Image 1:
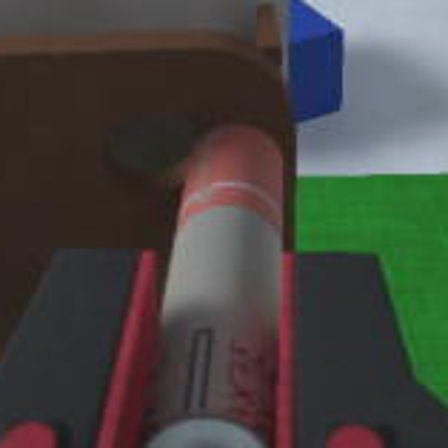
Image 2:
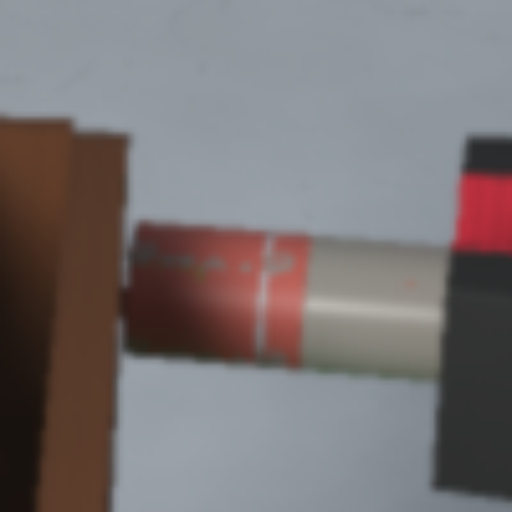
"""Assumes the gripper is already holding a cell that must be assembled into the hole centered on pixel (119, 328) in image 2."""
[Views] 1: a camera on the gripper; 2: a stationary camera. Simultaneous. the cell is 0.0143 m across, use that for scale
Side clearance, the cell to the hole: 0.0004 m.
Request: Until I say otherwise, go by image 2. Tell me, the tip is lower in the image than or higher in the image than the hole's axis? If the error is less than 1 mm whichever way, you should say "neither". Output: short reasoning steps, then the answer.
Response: Tip at (130, 287), hole at (119, 328)
Gap along the axis ≈ 0.8 mm
Pushed straight in, it lands at (122, 287)
Its miss has a component of 40.7 px toward the top of the picture
Scale that way ≈ 9.7 px/mm
Offset = 40.7 / 9.7 = 4.2 mm
So: higher

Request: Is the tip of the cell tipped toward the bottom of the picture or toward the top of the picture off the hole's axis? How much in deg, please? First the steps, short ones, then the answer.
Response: Tip at (130, 287)
30 mm back along its center line: (410, 311)
If it were straight, that would be at (410, 297)
The difference has a component of 14.2 px toward the bottom of the picture
At about 9.54 px/mm, that's 14.2 / 9.54 = 1.5 mm
Its rear end leans asin(1.5 / 30) = 3° that way, so its tip points toward the top of the picture
So: 3 degrees up

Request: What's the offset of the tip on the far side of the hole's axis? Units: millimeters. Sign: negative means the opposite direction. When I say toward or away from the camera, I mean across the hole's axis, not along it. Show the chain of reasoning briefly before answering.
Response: Image 2: tip at (130, 287), hole at (119, 328)
Image 1: tip at (236, 164), hole at (150, 152)
Let g be the gap along the axis, d the offset away from image 2's camera, and s the offset downward in image 2
s ≈ -4.2 mm
In image 2 it looks 0.9 mm out along the axis: 1.0 g + 0.01 d = 0.9
In image 1 it looks 13.2 mm across the axis (right is positive): 0.92 d - 0.39 s = 13.2
Solving: g = 0.8 mm, d = 12.6 mm
So: 12.6

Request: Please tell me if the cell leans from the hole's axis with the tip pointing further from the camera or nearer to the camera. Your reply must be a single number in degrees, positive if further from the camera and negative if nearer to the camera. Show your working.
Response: If it were straight, the cell would be seen about 90° from end-on
It's seen about 84° from end-on
Its rear end leans 90 - 84 = 6° nearer to the camera, so its tip points further from the camera
So: 6
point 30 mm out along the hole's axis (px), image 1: (137, 301)
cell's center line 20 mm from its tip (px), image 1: (227, 256)
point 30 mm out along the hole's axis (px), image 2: (408, 337)
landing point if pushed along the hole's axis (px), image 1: (236, 161)

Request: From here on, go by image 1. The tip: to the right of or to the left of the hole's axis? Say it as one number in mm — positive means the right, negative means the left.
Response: 13.1

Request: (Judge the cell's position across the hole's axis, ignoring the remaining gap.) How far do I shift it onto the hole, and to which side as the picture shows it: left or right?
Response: 13.1 mm to the left

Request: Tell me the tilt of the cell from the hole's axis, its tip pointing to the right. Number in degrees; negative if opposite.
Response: 6

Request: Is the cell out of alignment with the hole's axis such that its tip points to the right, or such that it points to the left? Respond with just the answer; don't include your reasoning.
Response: right
